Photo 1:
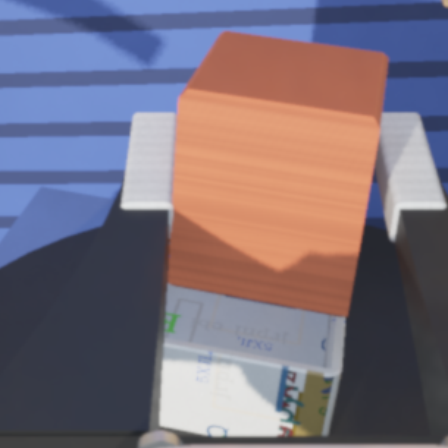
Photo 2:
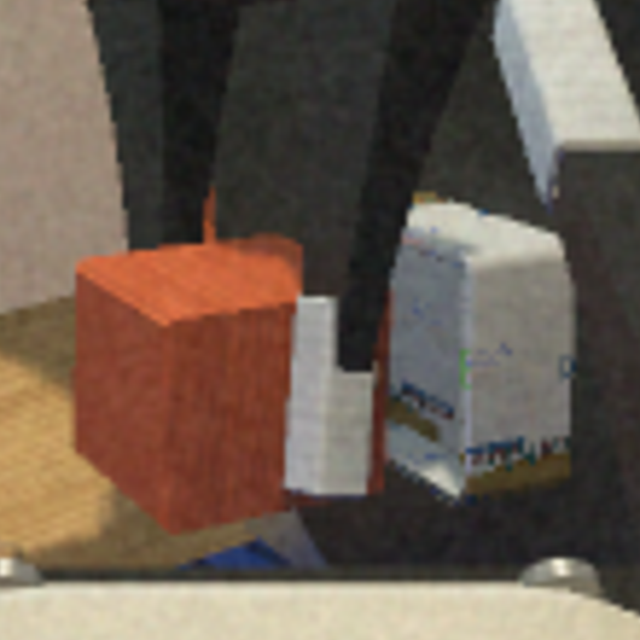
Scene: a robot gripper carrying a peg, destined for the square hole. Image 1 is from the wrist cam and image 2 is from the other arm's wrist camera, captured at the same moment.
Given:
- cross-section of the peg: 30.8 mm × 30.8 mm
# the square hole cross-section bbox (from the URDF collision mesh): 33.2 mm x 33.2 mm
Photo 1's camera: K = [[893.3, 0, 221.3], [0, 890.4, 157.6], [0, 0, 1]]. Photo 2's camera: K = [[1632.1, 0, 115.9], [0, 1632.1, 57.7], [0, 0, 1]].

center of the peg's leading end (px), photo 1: (269, 256)
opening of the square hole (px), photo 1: (244, 292)
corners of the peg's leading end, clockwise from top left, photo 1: (211, 206), (352, 230), (339, 316), (176, 286)
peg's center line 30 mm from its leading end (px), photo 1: (287, 109)
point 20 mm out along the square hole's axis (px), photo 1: (257, 201)
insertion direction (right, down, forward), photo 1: [-0.10, 0.88, 0.46]
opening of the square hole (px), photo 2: (392, 349)
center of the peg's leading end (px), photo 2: (334, 355)
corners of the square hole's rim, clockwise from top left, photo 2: (335, 221), (460, 269), (456, 491), (333, 419)
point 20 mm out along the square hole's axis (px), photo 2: (280, 368)
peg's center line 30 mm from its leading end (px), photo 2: (160, 384)
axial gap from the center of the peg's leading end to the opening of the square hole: 8 mm
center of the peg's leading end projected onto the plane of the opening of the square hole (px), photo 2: (379, 348)
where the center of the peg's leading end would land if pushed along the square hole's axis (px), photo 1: (264, 293)

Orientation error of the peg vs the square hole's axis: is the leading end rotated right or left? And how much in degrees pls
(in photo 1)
right, 1°

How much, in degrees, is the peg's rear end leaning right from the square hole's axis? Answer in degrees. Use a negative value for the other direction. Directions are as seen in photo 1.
-1

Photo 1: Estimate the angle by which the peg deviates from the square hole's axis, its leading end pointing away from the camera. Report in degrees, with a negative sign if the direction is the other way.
1

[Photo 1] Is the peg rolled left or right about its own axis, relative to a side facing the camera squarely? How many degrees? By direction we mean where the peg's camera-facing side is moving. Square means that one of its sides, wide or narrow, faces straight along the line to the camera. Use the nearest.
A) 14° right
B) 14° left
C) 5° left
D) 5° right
C

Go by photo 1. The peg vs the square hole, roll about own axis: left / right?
left

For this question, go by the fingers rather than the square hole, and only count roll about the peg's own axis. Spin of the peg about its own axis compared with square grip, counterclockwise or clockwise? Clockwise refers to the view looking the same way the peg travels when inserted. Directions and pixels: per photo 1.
clockwise

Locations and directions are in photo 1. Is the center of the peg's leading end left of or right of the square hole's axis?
right
